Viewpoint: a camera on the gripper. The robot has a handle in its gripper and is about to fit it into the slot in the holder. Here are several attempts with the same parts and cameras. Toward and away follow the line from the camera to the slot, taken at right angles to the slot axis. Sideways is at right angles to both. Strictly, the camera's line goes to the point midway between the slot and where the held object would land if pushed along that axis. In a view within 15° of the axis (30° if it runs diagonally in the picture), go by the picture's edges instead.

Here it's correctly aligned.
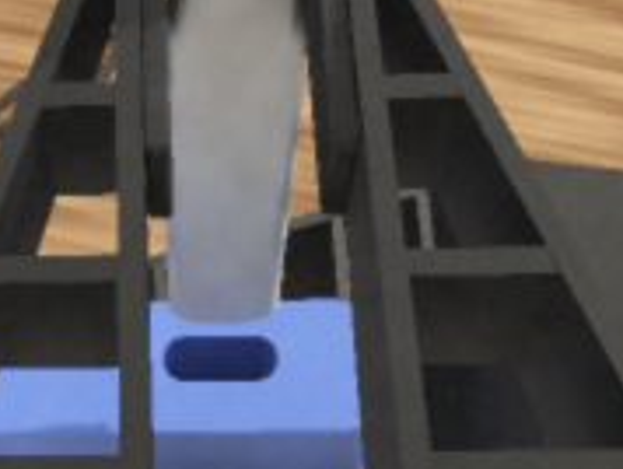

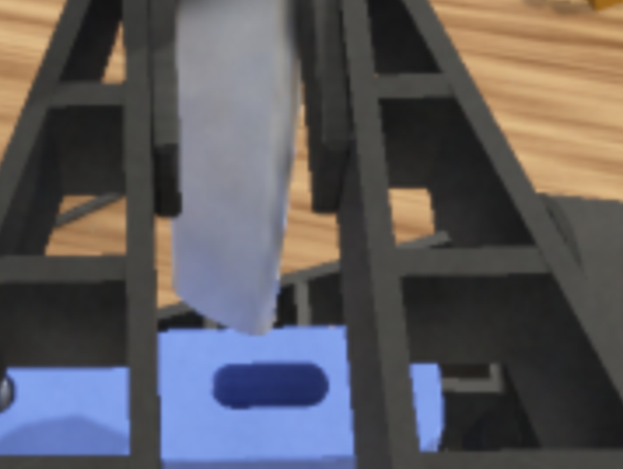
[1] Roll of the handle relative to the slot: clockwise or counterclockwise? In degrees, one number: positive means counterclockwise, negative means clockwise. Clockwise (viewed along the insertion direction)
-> -29.1
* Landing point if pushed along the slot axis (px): [225, 364]

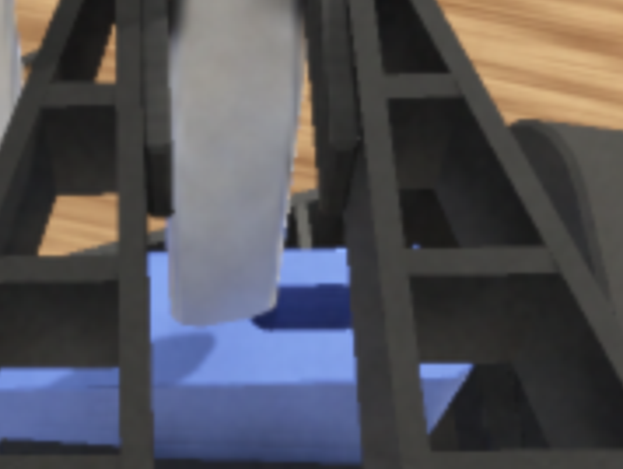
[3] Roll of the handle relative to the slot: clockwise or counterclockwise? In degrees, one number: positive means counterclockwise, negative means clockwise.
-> +6.6
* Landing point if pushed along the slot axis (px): [219, 325]

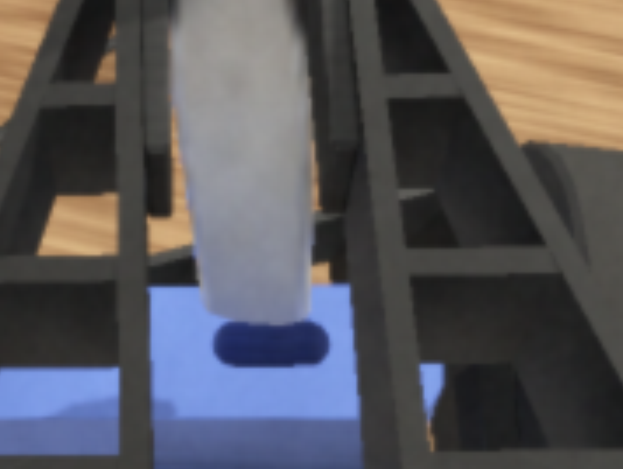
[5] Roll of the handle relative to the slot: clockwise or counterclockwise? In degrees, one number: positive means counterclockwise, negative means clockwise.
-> -6.3
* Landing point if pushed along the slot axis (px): [255, 349]

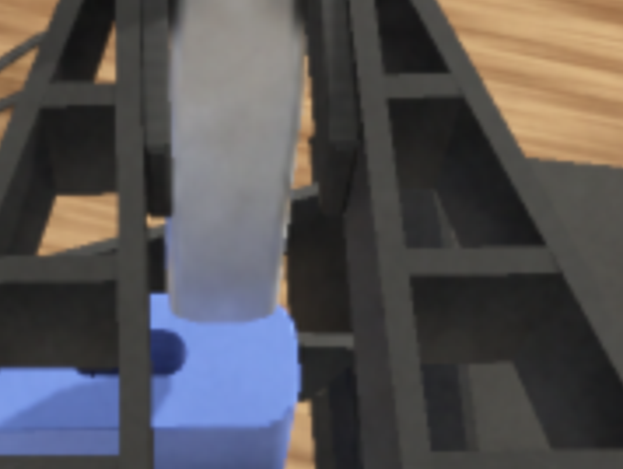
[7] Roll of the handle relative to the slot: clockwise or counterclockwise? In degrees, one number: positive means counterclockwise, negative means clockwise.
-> 0.0
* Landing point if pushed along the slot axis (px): [221, 340]

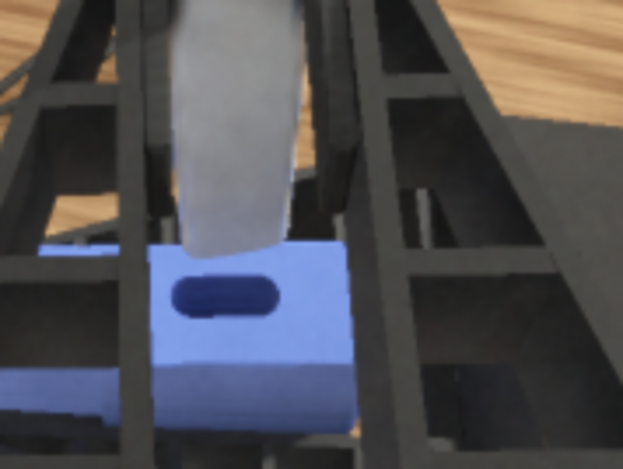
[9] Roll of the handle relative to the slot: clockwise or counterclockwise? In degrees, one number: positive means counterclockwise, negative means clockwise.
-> +8.5
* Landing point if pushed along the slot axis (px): [230, 312]

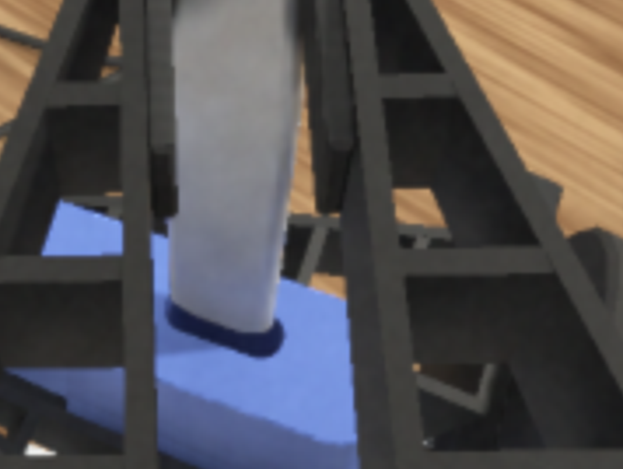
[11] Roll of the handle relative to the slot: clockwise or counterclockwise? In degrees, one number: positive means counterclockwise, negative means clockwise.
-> 0.0
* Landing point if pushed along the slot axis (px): [220, 315]
